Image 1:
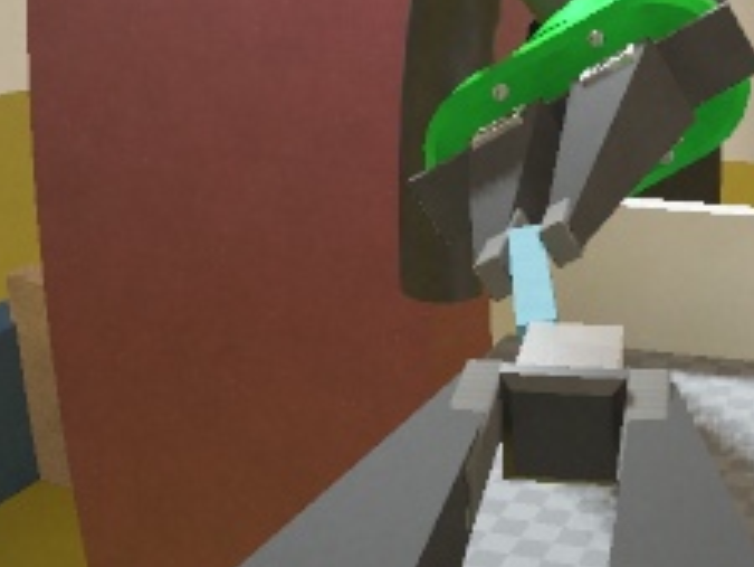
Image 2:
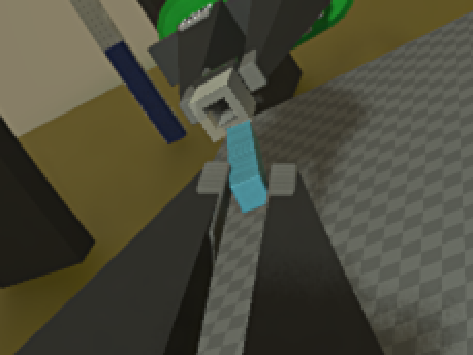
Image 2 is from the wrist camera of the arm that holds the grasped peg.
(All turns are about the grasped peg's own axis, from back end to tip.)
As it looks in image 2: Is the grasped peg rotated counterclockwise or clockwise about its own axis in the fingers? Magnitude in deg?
counterclockwise, 21.8°

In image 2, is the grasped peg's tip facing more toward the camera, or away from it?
away

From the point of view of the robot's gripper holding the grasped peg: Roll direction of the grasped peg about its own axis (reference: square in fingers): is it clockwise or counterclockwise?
counterclockwise

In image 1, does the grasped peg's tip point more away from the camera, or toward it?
toward

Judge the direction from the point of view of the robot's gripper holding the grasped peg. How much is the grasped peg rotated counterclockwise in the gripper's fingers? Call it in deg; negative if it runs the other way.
21.8
